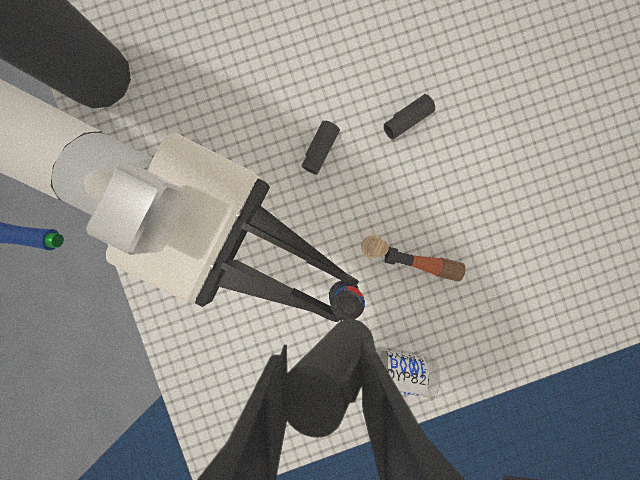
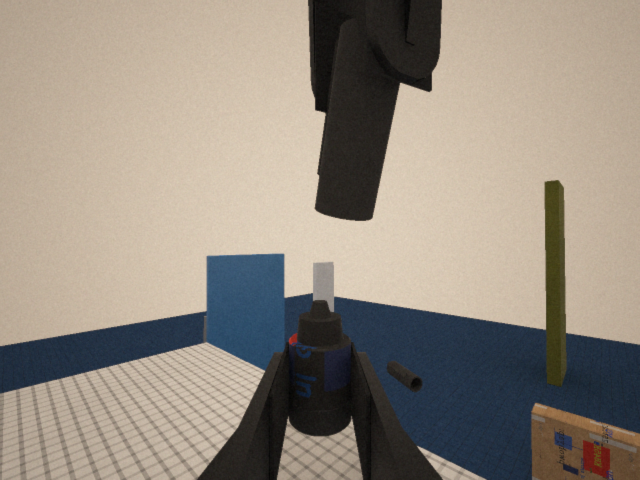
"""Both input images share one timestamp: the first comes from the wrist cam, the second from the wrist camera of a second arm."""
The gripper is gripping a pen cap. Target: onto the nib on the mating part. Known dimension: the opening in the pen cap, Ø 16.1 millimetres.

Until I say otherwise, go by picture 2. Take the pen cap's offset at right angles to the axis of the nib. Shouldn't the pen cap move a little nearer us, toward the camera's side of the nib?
Yes
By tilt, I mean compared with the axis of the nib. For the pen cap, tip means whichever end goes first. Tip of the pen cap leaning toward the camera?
No
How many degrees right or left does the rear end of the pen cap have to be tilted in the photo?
9° left.
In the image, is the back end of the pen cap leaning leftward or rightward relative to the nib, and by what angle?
Rightward, 9°
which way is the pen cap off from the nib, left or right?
right
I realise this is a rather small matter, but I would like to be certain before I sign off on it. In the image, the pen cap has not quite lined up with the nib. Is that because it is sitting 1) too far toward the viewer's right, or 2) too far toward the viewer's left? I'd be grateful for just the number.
1
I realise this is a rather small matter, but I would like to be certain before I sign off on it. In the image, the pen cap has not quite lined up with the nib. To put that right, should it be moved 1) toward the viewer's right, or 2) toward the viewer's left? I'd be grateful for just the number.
2
